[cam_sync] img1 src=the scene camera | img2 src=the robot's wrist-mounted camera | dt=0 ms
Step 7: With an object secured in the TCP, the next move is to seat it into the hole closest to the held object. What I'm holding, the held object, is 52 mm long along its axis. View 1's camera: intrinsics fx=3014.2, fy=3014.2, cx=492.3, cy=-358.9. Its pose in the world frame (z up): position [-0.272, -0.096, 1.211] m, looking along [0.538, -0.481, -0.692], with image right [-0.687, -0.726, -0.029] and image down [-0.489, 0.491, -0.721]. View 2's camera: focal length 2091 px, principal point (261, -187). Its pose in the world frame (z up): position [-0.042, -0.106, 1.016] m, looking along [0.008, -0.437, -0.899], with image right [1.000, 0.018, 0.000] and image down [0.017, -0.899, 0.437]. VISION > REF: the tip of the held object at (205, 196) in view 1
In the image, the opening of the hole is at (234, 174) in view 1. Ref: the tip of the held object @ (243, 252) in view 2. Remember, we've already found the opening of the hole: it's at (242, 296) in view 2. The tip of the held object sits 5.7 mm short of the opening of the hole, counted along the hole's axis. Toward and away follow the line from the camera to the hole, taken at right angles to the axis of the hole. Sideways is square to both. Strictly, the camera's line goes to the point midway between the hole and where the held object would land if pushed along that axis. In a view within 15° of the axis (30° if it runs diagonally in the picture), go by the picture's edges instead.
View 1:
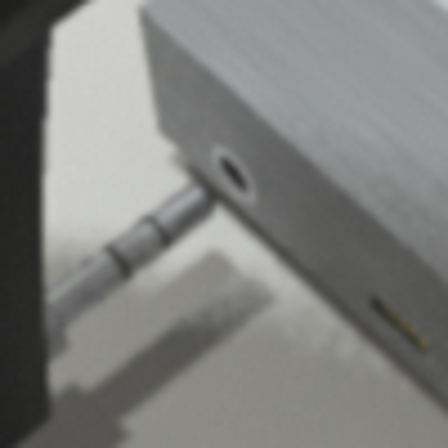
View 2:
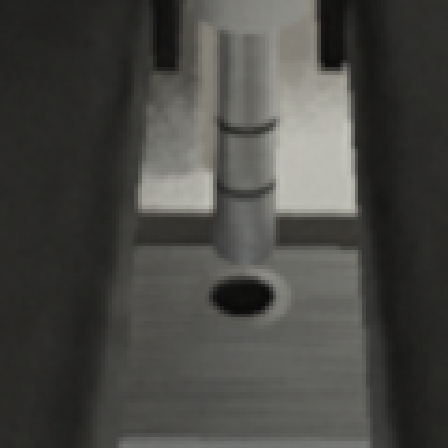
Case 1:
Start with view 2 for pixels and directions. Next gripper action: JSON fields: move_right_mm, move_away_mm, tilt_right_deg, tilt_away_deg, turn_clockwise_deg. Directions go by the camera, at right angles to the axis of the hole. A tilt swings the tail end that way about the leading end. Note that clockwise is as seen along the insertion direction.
{"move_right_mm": 0.0, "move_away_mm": 0.0, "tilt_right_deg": 0, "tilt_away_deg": 0, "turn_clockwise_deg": 0}
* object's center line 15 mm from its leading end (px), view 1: (126, 255)
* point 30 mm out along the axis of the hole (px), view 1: (75, 293)
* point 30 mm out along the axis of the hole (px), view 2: (247, 51)
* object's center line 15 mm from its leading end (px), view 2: (245, 130)
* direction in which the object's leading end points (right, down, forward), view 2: [-0.02, 0.90, 0.44]
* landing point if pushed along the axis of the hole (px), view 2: (242, 296)
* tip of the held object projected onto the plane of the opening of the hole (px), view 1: (234, 174)
